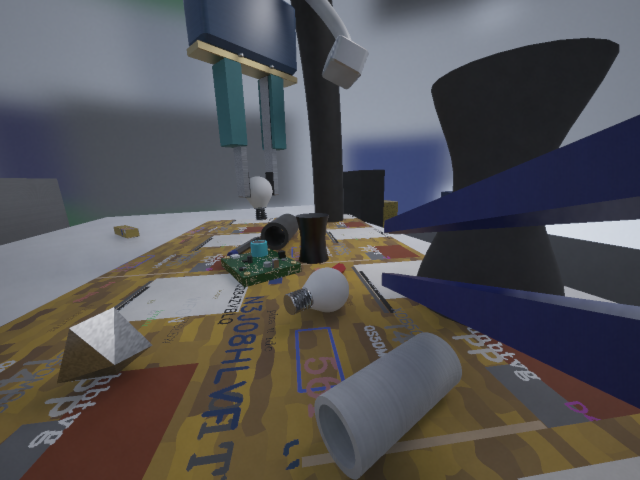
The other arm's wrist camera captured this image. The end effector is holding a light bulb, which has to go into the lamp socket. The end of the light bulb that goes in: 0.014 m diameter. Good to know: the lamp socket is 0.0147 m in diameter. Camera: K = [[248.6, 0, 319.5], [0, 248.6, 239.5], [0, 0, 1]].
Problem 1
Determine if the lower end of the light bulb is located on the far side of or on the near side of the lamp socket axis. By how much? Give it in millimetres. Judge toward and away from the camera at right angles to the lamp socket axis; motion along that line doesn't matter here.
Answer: Unclear from this view: somewhere between 13 mm to the near side and 7 mm to the far side. I'd look again from closer, or from another side.
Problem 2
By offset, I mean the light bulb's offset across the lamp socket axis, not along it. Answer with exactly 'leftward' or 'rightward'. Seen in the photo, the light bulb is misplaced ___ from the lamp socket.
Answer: rightward
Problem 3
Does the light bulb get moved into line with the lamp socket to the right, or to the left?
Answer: left
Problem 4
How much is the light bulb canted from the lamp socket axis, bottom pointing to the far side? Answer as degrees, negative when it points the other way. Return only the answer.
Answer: -4
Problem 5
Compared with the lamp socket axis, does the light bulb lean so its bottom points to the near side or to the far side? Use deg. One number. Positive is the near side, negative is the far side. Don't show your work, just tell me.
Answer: +4
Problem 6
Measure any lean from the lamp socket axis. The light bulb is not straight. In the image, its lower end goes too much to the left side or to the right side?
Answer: right
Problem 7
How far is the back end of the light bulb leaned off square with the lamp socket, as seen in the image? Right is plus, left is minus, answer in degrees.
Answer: -2°
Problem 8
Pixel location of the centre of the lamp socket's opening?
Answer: (258, 241)
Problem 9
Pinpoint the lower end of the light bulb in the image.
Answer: (261, 219)
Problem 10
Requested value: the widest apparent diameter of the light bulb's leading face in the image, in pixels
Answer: 12 px
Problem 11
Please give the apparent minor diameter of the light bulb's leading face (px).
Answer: 1 px
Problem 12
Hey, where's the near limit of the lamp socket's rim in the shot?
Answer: (258, 243)
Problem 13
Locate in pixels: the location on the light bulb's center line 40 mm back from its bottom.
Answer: (257, 183)
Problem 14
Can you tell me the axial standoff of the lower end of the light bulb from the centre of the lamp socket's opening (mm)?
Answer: 24 mm
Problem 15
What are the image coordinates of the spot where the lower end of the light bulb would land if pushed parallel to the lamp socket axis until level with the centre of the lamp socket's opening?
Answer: (263, 240)
